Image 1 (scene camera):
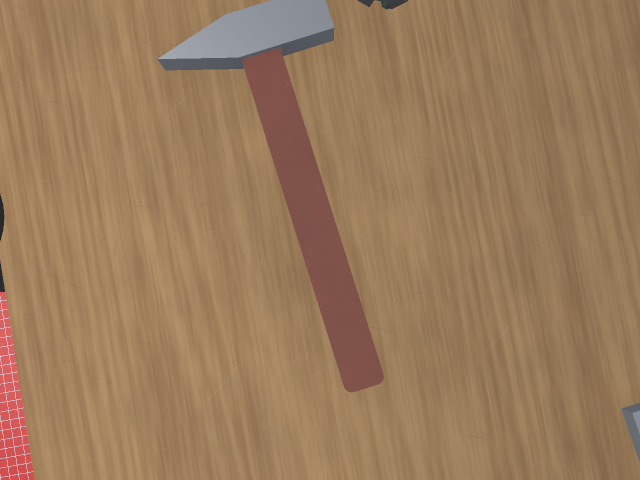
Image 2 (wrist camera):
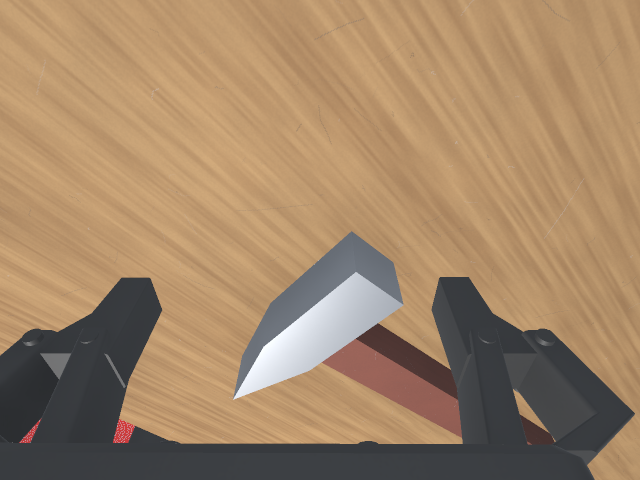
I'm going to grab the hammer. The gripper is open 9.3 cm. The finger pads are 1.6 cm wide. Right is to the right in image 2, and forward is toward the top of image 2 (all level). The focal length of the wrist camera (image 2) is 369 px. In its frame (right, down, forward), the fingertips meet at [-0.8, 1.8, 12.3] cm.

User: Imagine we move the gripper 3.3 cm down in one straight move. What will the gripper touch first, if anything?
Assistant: Nothing
